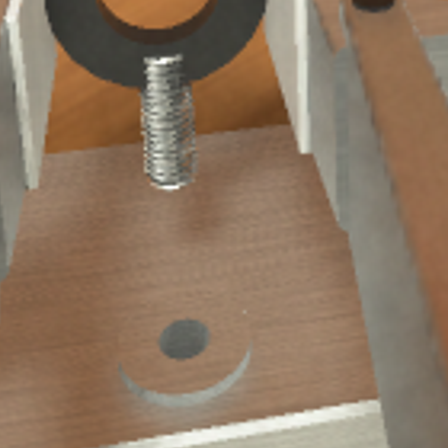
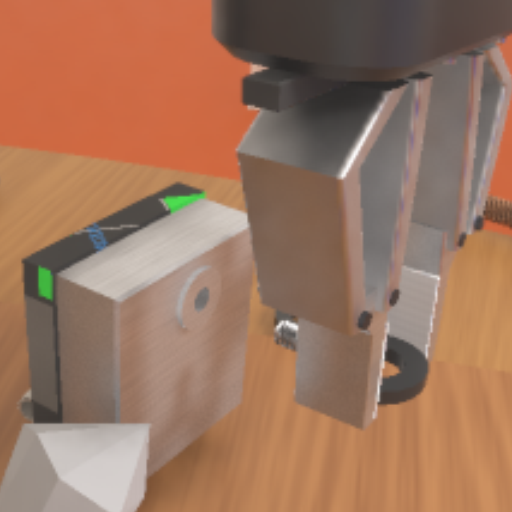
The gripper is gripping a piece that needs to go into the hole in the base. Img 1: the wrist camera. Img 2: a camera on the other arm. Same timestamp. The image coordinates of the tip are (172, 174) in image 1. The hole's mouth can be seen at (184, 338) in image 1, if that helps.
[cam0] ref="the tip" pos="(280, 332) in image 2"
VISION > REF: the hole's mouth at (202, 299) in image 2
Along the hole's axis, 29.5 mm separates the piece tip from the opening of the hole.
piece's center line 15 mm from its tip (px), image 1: (165, 87)
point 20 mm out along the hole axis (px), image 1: (176, 228)
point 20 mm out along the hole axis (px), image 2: (254, 321)
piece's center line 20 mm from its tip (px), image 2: (337, 353)
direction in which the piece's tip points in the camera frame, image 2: [-0.80, -0.37, 0.47]
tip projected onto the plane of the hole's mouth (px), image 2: (202, 299)
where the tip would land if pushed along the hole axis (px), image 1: (184, 338)

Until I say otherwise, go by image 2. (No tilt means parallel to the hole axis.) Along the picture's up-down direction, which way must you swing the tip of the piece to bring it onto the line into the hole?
Upward

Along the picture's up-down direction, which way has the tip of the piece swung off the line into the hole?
Downward
